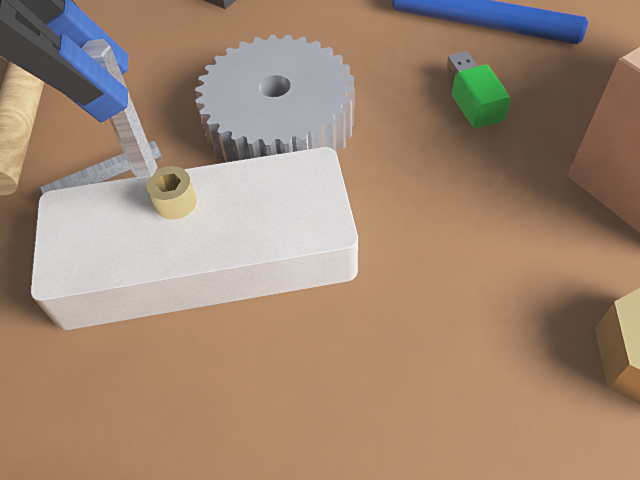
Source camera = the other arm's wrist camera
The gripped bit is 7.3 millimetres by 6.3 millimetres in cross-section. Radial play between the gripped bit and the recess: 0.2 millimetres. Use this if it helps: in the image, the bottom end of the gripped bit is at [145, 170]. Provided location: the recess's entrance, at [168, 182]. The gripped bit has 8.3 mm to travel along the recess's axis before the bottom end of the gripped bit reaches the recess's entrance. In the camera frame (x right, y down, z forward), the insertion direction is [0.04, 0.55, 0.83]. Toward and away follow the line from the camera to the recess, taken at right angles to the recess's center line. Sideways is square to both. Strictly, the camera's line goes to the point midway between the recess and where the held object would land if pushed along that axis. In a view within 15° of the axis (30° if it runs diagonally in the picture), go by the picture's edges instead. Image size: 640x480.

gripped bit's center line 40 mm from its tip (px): [98, 57]
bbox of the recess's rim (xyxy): [156, 173, 180, 192]
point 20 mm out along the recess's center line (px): [150, 135]
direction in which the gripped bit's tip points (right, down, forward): [0.04, 0.55, 0.83]
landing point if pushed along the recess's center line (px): [152, 189]
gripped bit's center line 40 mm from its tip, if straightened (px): [98, 57]
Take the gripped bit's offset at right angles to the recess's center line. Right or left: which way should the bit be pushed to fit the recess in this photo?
It should be pushed to the right.
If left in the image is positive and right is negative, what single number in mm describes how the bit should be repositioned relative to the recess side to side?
-5 mm
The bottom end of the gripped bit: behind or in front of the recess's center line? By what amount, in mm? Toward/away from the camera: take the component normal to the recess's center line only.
0 mm
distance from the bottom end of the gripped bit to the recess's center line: 5 mm
